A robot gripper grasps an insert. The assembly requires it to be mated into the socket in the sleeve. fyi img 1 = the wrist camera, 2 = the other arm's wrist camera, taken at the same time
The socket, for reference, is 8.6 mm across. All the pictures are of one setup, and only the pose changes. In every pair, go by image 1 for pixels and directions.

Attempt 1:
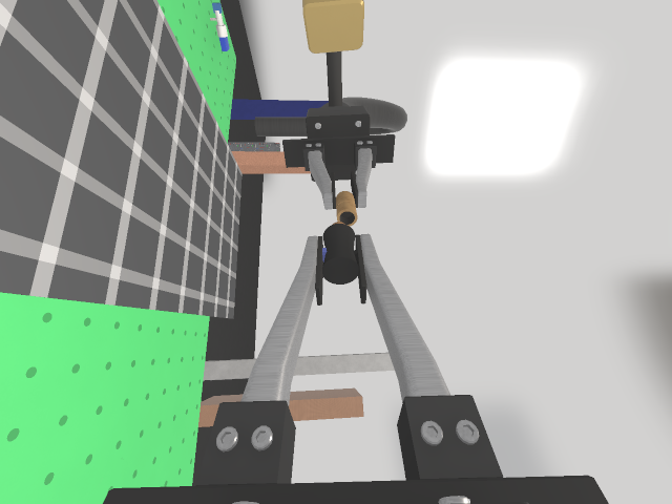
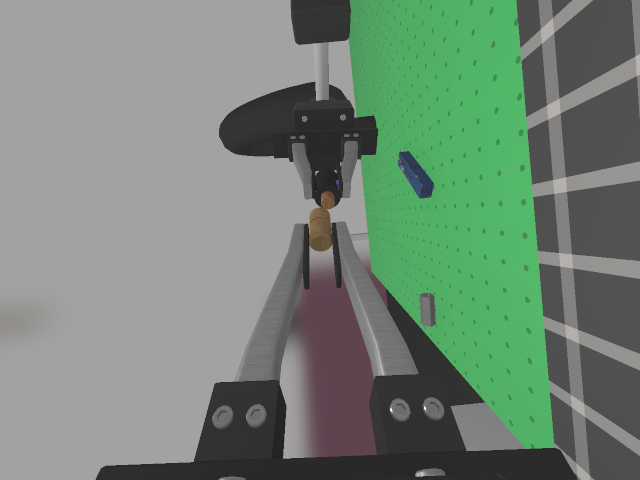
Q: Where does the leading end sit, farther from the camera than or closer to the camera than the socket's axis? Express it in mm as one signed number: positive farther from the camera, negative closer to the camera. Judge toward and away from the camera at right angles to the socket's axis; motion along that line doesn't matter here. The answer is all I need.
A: -1.2
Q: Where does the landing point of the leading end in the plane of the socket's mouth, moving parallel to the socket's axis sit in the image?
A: [337, 217]

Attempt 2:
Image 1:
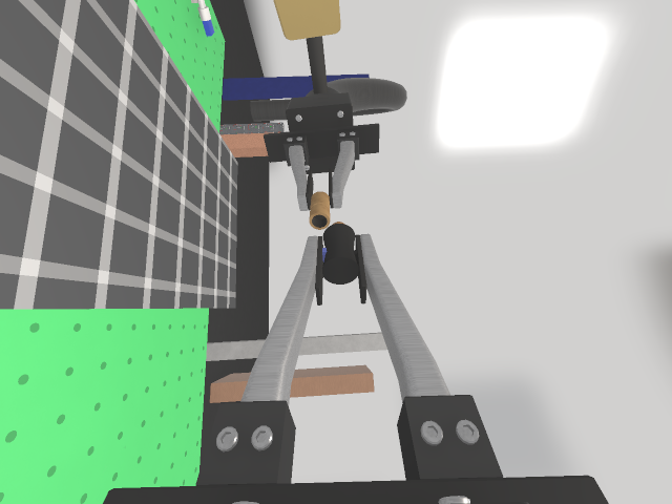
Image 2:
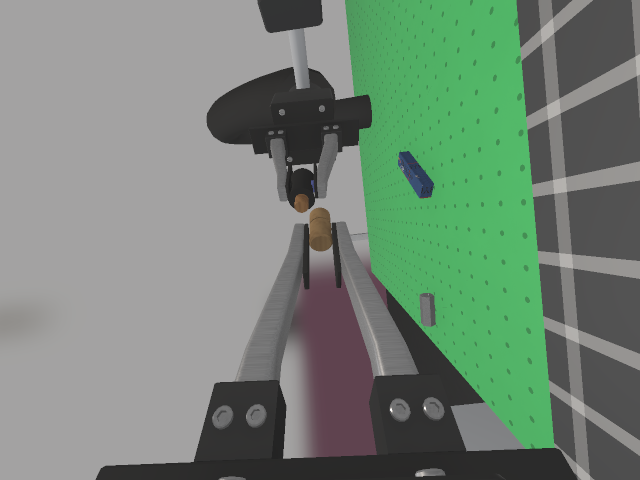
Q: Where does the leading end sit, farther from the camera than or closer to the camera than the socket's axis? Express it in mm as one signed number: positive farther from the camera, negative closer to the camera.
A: -2.0
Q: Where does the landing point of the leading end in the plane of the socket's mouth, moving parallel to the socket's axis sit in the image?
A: [338, 218]

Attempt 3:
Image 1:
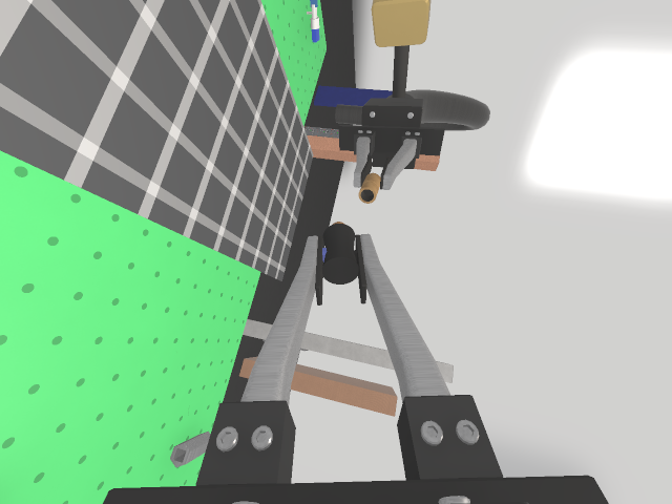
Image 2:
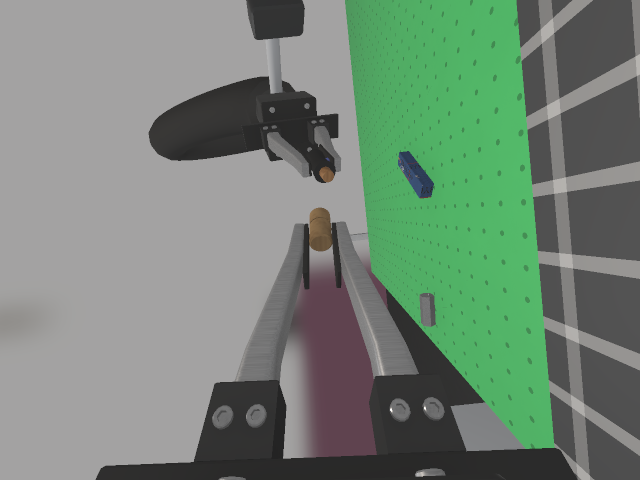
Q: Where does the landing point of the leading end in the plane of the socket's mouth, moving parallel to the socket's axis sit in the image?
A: [356, 191]

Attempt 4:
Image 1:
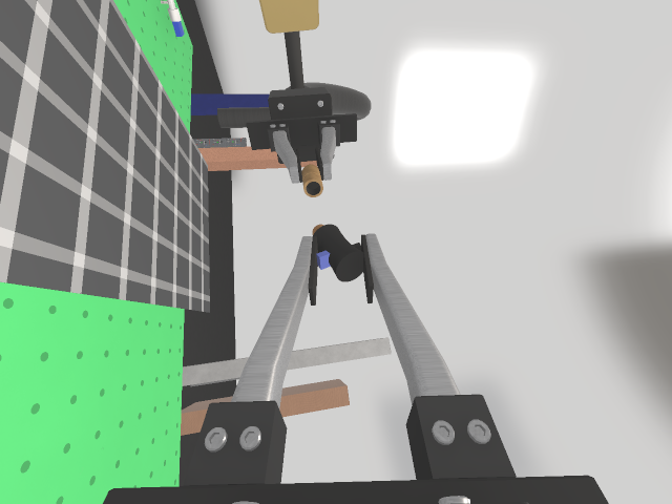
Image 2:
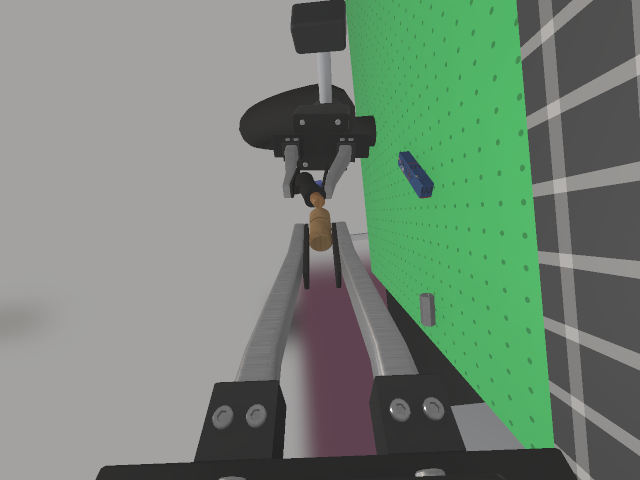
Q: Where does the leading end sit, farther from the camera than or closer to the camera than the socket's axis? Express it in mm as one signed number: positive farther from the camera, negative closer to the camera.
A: 9.8
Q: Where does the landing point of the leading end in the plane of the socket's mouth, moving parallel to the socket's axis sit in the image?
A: [314, 203]

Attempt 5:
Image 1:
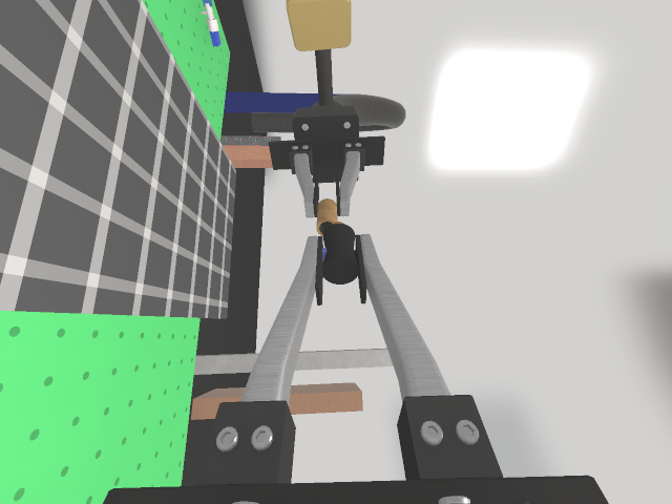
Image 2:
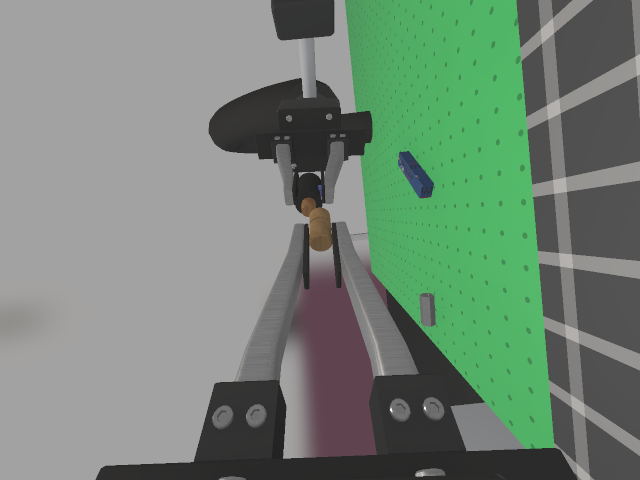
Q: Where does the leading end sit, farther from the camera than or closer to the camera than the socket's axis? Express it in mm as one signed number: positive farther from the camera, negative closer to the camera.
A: -2.0
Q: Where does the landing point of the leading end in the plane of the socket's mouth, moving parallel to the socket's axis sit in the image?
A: [338, 225]

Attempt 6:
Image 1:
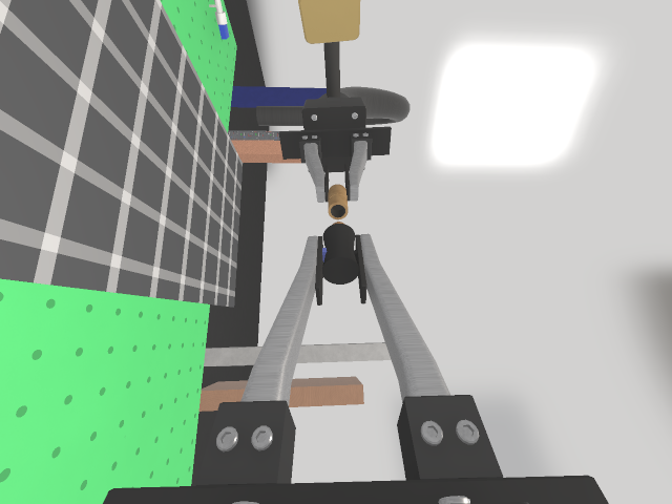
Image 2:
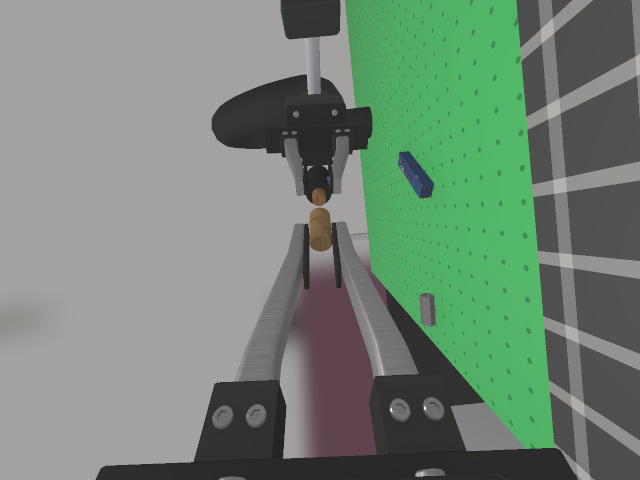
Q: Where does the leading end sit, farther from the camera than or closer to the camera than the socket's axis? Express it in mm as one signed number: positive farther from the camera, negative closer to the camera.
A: 0.0
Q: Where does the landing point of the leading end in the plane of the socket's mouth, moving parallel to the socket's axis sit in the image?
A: [338, 211]
